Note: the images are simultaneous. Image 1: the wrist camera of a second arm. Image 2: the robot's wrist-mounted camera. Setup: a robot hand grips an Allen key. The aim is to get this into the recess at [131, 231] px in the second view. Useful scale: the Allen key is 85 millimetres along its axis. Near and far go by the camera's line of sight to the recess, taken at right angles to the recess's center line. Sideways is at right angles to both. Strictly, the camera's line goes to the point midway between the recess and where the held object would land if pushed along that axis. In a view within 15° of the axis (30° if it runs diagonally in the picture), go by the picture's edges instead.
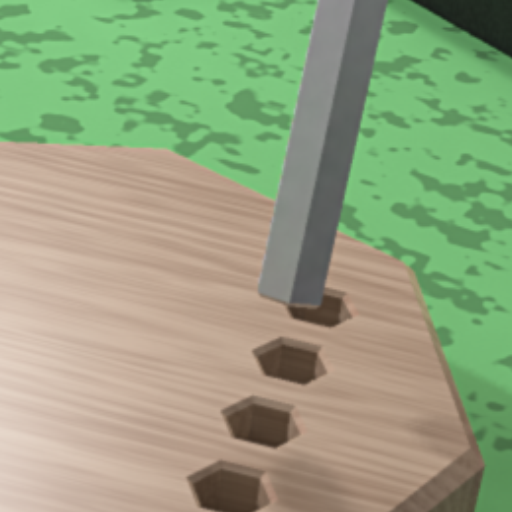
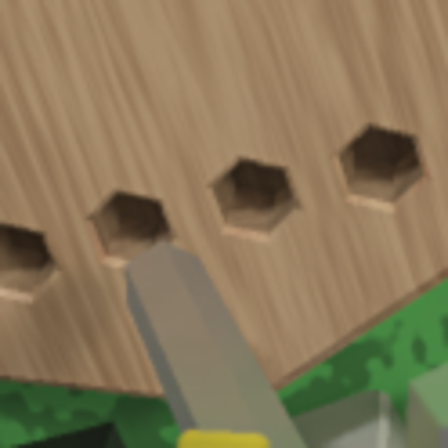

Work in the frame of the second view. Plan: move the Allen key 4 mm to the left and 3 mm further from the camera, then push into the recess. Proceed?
No. Swing the Allen key's back end 17° to the left and 12° further from the camera, pivoting on its tip. Roll it 19° anticlockwise, as seen from its back end. Then make that move, and guide it straight in.
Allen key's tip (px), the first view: (288, 299)
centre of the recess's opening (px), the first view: (264, 421)
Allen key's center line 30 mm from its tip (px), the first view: (346, 29)
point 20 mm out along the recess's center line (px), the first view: (285, 270)
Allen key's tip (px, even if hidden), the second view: (161, 278)
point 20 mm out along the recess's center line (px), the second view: (95, 330)
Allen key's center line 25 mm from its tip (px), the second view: (219, 395)
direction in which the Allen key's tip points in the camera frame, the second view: [-0.31, -0.45, 0.84]
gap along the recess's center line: 13 mm
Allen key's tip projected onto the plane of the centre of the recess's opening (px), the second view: (180, 217)
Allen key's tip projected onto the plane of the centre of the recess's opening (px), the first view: (274, 394)
